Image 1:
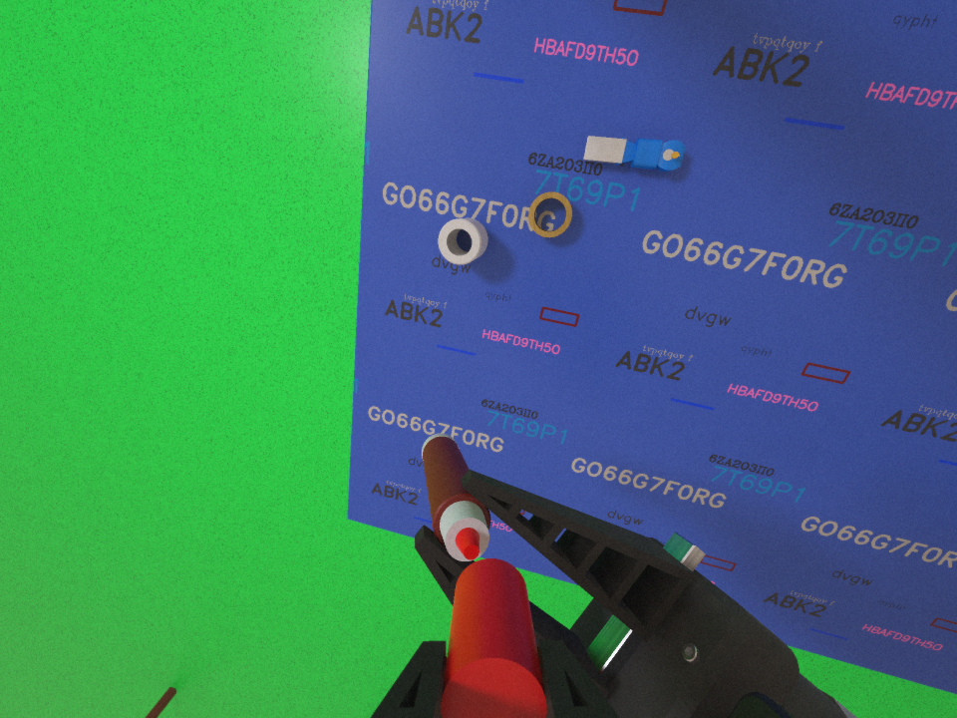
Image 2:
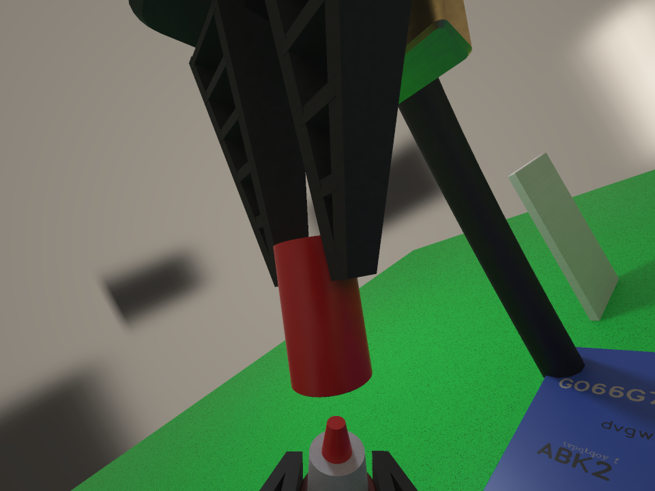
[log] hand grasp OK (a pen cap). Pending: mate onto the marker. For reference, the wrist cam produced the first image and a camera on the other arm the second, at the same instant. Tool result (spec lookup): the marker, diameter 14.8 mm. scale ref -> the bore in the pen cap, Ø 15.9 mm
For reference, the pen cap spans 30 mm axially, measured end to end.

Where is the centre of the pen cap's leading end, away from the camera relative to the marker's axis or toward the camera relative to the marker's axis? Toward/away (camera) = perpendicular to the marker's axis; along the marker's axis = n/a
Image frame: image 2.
Toward

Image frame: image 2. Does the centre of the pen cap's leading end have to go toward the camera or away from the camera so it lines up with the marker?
Away
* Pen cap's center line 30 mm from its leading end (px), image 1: (493, 706)
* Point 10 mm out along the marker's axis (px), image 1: (478, 573)
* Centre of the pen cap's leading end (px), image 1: (491, 592)
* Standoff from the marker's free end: 13.4 mm
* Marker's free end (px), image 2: (336, 422)
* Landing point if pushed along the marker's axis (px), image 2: (333, 435)

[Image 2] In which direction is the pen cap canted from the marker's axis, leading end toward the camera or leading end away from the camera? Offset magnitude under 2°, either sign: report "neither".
Toward

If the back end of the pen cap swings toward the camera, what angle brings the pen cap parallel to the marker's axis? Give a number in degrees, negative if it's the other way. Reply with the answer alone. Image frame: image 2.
+9
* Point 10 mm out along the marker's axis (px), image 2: (335, 382)
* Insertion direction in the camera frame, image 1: [-0.19, -0.05, 0.98]
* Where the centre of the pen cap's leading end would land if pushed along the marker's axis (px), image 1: (480, 562)

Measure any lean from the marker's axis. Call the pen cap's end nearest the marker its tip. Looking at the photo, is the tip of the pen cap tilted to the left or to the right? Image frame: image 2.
To the right.

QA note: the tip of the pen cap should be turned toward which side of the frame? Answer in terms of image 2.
Left
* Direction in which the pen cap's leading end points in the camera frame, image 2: [0.15, 0.98, -0.10]
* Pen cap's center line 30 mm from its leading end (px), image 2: (312, 243)

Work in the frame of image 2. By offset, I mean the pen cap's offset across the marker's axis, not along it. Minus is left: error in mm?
-0.7 mm

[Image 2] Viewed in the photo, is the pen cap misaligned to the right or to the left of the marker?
Left
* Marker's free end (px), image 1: (471, 552)
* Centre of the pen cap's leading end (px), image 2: (332, 377)
